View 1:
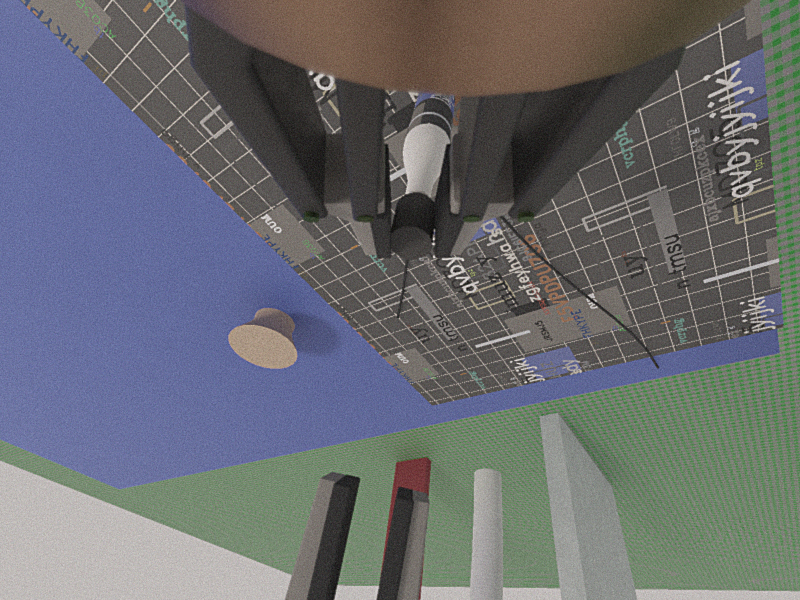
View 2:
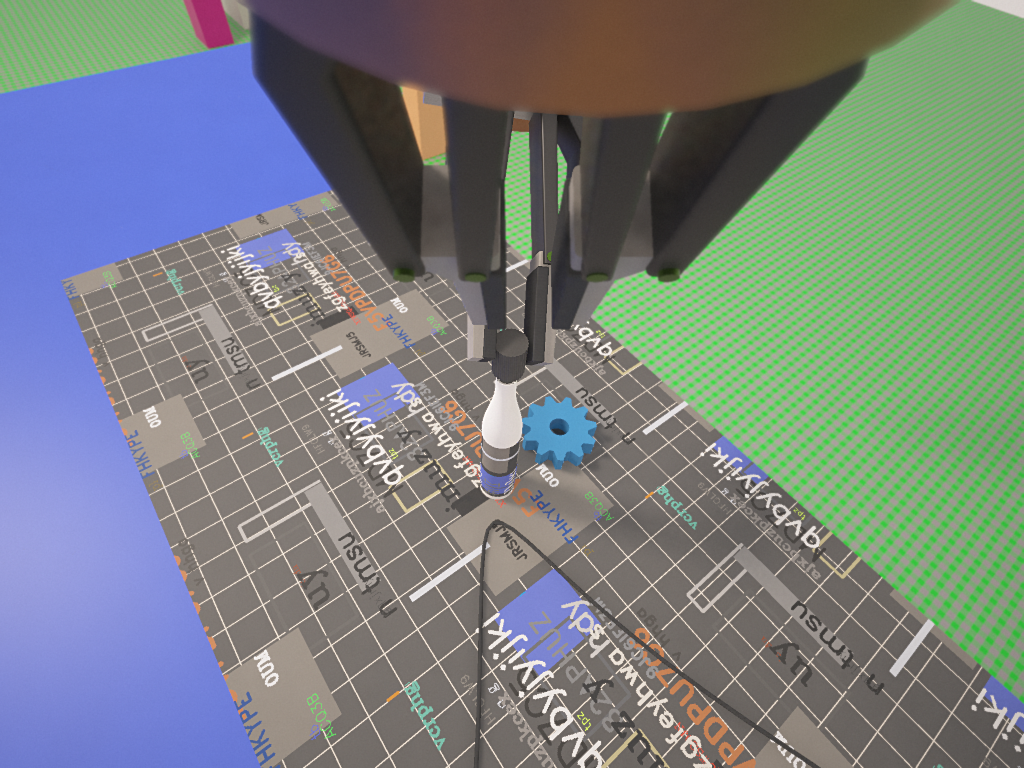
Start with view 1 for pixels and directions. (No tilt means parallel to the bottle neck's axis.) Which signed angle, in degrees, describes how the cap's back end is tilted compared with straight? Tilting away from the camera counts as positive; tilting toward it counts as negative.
+4°
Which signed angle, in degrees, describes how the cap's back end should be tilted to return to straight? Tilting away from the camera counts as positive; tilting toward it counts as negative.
-4°
